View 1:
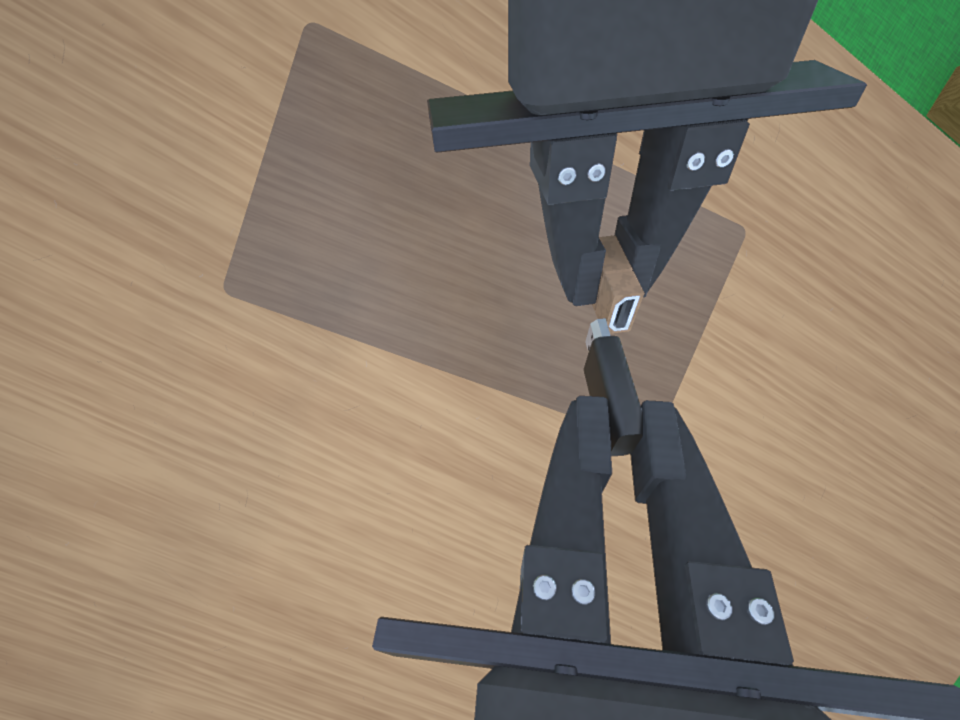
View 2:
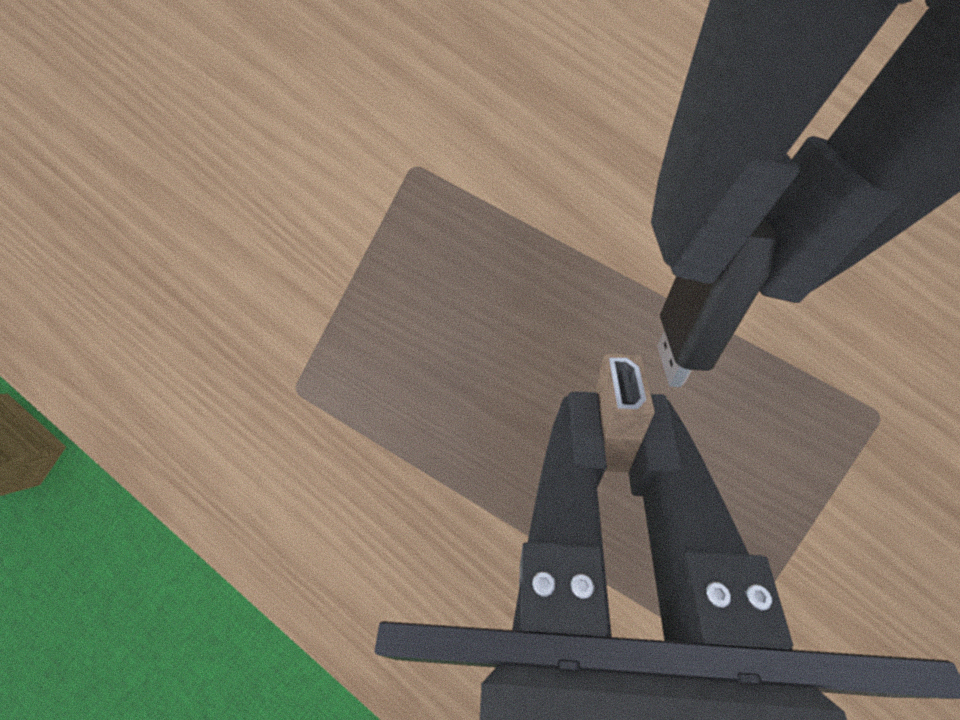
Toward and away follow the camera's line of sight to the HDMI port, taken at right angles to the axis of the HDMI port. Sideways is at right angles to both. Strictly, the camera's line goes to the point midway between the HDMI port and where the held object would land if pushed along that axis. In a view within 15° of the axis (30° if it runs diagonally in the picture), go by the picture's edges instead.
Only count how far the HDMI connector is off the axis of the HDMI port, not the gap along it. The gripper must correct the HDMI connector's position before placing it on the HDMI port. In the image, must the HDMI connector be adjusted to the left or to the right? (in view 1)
To the right

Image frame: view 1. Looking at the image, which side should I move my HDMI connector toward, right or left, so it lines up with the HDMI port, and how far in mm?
Right, 10.5 mm

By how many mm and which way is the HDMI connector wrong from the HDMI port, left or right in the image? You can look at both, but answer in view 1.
10.5 mm left

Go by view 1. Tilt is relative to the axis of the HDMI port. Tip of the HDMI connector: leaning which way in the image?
Right

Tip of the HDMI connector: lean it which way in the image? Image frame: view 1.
Left
